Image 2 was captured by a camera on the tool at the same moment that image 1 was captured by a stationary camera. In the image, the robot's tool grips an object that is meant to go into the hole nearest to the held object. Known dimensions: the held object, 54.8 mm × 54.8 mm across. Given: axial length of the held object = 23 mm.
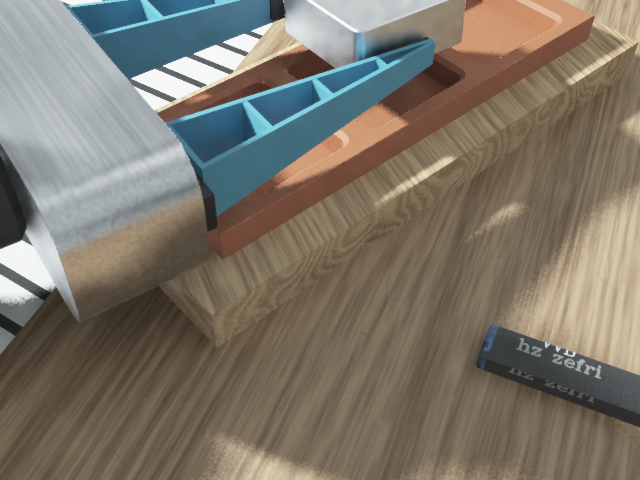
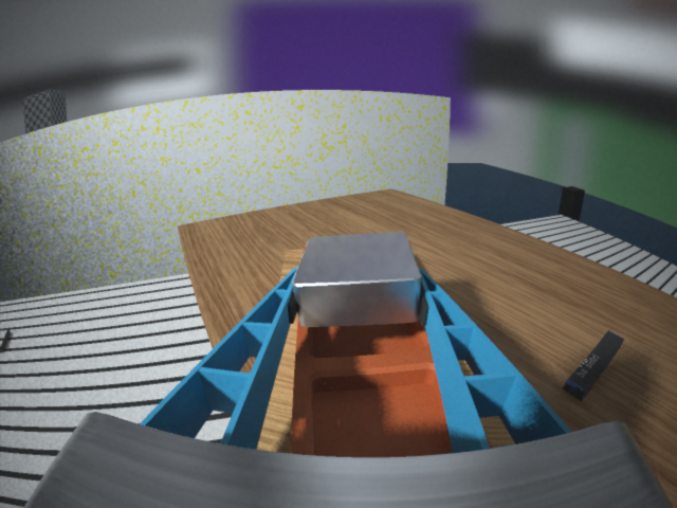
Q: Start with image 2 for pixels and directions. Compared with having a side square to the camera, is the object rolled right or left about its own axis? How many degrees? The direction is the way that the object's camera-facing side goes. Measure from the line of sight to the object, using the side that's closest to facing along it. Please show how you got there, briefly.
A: Across its bottom, its midline runs from (308, 296) to (411, 291)
Square to the camera, that would run from (307, 297) to (410, 290)
So it's rolled about 2° left
=> 2° left

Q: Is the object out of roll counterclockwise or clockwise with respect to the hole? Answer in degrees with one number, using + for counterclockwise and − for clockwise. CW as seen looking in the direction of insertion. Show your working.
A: Across its bottom, its midline runs from (308, 296) to (411, 291)
Matched to the hole, that would run from (307, 299) to (409, 288)
So it's rolled about 7° clockwise
=> -7

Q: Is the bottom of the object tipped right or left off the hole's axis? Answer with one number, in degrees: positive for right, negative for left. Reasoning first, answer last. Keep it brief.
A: Bottom at (359, 294)
20 mm back along its center line: (356, 259)
If it were straight, that would be at (359, 259)
The difference has a component of 3.0 px left
At about 2.05 px/mm, that's 3.0 / 2.05 = 1.5 mm
Its top leans asin(1.5 / 20) = 4° that way, so its bottom points right
=> 4

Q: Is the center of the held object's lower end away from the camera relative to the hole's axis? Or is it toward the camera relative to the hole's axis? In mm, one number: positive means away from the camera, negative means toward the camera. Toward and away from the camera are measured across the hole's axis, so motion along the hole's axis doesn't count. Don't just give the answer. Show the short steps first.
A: Image 2: bottom at (359, 294), hole at (363, 318)
Image 1: bottom at (372, 36), hole at (373, 69)
Let g be the gap along the axis, d the offset away from image 2's camera, and s the offset to the right in image 2
s ≈ -2.3 mm
In image 2 it looks 12.4 mm out along the axis: 0.82 g + 0.58 d = 12.4
In image 1 it looks -1.7 mm across the axis (right is positive): 0.78 d + 0.63 s = -1.7
Solving: g = 15.3 mm, d = -0.3 mm
=> -0.3

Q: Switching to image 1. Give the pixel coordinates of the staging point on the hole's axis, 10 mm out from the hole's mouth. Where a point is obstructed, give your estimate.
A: (375, 49)

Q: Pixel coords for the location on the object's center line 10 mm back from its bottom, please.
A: (372, 14)

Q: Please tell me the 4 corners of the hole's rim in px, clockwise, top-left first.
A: (283, 65), (375, 20), (465, 74), (372, 127)

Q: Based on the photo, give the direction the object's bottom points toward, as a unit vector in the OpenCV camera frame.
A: [0.04, 0.72, 0.69]

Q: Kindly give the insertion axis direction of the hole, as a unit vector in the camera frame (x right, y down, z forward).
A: [-0.01, 0.68, 0.73]

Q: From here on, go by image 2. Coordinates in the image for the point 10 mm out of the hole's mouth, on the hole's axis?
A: (363, 302)

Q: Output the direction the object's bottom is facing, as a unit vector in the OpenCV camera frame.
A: [0.08, 0.92, 0.39]

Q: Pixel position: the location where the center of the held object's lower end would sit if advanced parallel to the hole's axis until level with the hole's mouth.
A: (358, 318)

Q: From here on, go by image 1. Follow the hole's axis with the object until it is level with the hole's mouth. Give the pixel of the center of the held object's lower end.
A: (370, 67)
